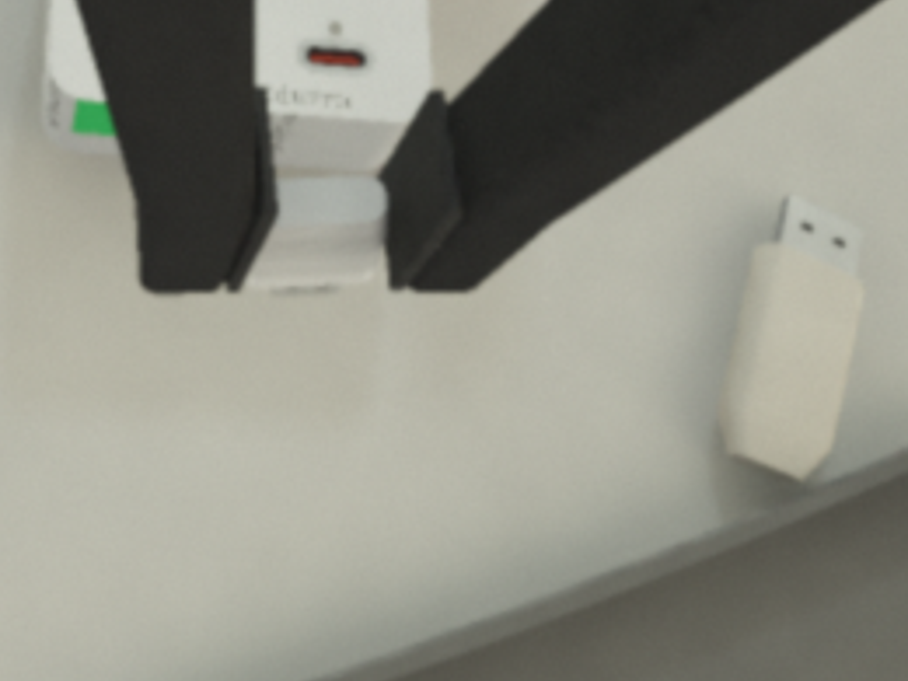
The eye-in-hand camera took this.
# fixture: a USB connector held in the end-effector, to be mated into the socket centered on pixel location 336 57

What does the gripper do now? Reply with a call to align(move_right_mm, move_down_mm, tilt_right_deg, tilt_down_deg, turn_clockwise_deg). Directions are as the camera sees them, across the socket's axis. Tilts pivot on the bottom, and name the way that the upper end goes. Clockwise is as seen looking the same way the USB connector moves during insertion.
align(11.3, -36.5, 9, 5, 4)
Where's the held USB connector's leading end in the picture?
(304, 285)
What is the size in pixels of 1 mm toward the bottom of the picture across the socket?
7.0
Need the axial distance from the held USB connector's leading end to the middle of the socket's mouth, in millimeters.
20.9 mm
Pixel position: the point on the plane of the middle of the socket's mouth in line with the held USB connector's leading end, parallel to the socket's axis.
(268, 327)
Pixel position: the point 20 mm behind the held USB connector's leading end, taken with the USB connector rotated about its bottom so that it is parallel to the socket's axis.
(346, 235)
